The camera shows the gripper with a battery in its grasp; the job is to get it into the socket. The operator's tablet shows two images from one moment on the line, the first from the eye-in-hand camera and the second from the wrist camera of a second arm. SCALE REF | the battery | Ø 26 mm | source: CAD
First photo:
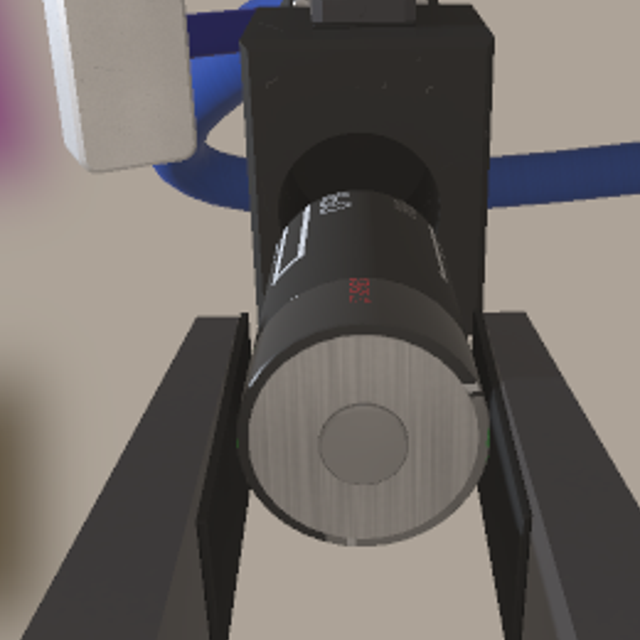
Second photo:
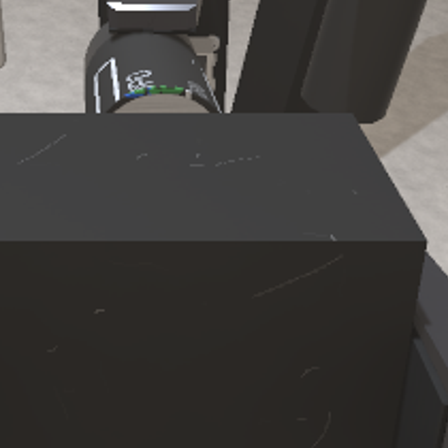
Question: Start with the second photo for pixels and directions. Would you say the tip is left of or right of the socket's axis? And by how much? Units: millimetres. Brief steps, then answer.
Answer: Tip at (160, 156), socket at (161, 229)
Gap along the axis ≈ 25.7 mm
Pushed straight in, it lands at (162, 228)
Its miss has a component of 0.7 px right
Scale that way ≈ 6.71 px/mm
Offset = 0.7 / 6.71 = 0.1 mm
=> Right, 0.1 mm
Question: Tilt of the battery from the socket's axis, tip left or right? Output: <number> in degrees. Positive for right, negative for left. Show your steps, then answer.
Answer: Tip at (160, 156)
50 mm back along its center line: (140, 66)
If it were straight, that would be at (157, 65)
The difference has a component of 17.5 px left
At about 4.34 px/mm, that's 17.5 / 4.34 = 4.0 mm
Its tail end leans asin(4.0 / 50) = 5° that way, so its tip points right
=> 5
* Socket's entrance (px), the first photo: (359, 211)
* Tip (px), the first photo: (359, 273)
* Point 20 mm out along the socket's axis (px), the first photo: (360, 257)
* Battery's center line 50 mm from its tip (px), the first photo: (363, 441)
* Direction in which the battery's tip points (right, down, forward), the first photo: [-0.02, -0.34, 0.94]
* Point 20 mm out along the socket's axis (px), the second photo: (160, 171)
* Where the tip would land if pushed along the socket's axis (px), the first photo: (358, 212)
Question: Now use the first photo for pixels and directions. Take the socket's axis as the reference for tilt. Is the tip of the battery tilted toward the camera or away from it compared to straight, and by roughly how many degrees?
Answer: Away from the camera, 5°
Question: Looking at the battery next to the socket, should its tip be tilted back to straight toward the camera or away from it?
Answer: Its tip should be tilted back toward the camera.
